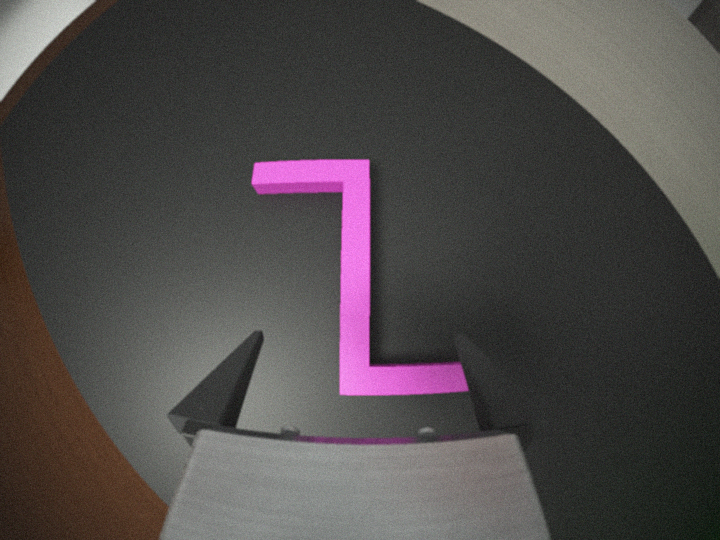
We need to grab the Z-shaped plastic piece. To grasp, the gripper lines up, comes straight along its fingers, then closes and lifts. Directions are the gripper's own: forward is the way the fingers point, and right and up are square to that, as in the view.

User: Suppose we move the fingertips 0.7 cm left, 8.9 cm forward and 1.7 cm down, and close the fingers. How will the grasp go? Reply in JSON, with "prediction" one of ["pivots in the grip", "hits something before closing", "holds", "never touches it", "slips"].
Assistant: {"prediction": "holds"}

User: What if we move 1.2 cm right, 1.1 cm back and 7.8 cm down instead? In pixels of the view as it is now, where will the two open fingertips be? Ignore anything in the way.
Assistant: (307, 451) and (450, 450)

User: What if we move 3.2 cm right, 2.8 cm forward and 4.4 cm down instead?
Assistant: (343, 364) and (481, 361)

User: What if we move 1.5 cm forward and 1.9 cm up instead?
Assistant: (265, 277) and (454, 280)

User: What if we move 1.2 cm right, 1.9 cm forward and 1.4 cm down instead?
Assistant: (300, 333) and (463, 334)
